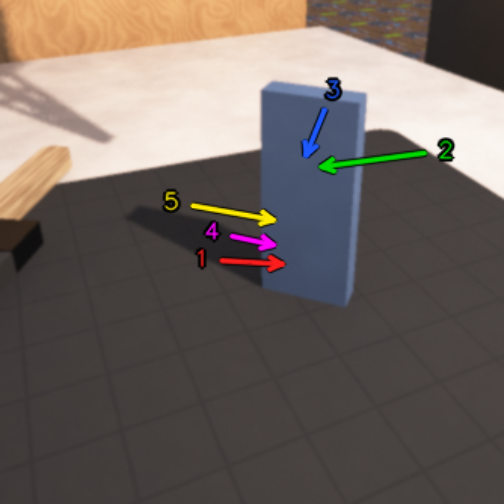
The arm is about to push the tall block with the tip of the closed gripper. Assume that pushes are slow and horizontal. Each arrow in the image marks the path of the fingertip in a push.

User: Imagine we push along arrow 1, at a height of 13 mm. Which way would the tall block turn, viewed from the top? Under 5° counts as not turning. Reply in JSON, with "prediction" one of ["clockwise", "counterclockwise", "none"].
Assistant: {"prediction": "none"}

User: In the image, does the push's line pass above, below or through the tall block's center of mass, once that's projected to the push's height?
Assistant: Through it

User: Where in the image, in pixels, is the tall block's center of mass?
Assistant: [310, 198]

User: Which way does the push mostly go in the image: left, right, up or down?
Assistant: right
